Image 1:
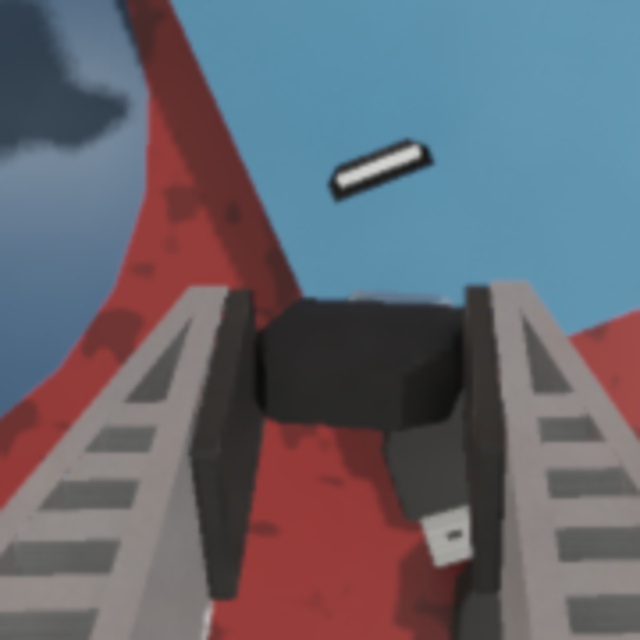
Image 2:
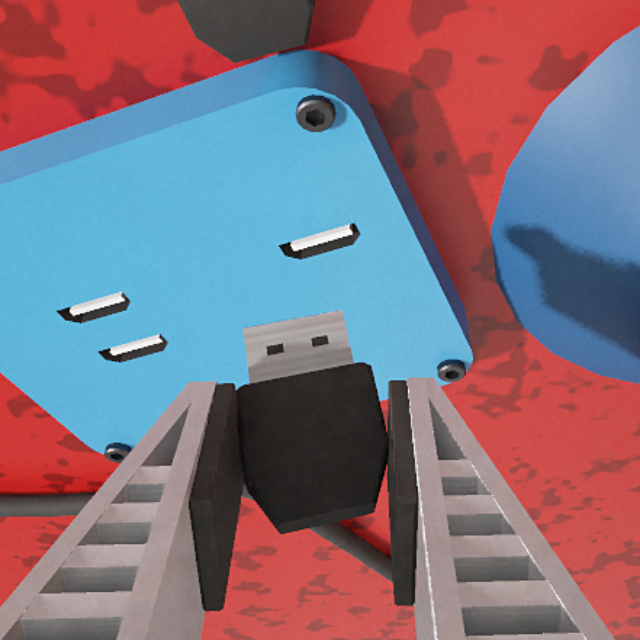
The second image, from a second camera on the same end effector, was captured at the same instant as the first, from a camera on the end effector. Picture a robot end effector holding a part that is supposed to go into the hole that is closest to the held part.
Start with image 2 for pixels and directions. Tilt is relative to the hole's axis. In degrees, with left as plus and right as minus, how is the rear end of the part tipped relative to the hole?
-12°
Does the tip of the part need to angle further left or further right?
Further right
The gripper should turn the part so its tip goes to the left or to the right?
So the tip goes to the right.
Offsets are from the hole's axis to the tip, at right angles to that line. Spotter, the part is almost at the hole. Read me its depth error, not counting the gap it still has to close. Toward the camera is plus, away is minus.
+8 mm
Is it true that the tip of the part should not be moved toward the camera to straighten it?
Yes
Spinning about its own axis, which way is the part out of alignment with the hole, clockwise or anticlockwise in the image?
It's out clockwise.
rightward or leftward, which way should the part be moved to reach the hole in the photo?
rightward
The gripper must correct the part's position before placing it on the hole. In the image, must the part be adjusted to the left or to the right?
To the right
